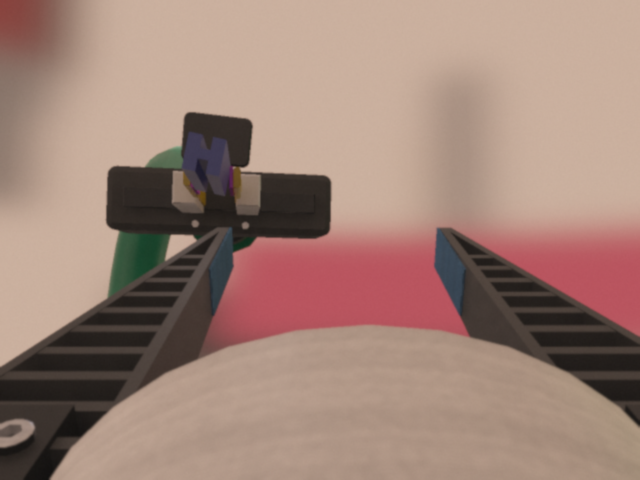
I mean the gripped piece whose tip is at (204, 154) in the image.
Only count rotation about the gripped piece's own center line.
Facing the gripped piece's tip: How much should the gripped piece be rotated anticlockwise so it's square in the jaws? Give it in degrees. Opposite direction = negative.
10
